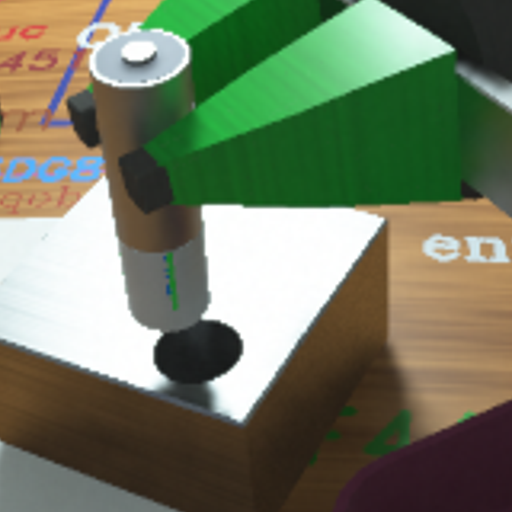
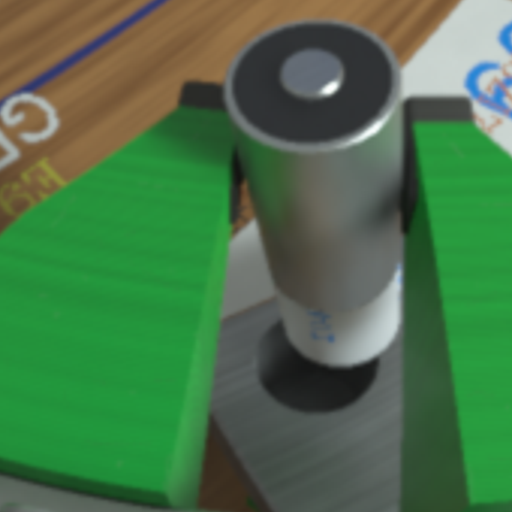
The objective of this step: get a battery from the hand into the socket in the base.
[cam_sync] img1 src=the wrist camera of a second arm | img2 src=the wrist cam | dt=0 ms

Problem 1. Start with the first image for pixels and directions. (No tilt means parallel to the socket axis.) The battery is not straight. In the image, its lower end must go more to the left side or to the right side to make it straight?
right

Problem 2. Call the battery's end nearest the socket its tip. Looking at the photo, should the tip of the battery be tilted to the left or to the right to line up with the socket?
To the right.

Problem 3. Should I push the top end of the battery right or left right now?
Left

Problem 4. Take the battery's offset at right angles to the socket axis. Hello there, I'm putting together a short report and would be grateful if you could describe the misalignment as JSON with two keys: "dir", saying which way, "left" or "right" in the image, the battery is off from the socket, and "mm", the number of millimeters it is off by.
{"dir": "left", "mm": 4.4}

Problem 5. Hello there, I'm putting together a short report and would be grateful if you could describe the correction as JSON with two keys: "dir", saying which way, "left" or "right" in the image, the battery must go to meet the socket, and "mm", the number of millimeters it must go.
{"dir": "right", "mm": 4.4}

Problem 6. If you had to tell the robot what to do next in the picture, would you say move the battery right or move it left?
I'd say move it right.

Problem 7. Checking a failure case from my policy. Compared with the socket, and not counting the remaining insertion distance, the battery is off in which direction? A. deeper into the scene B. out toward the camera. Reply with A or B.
A

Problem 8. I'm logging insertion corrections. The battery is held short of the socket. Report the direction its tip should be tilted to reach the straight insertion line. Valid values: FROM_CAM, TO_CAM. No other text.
TO_CAM

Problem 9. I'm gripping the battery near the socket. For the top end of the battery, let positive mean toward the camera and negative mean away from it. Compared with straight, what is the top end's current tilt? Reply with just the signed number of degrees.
6
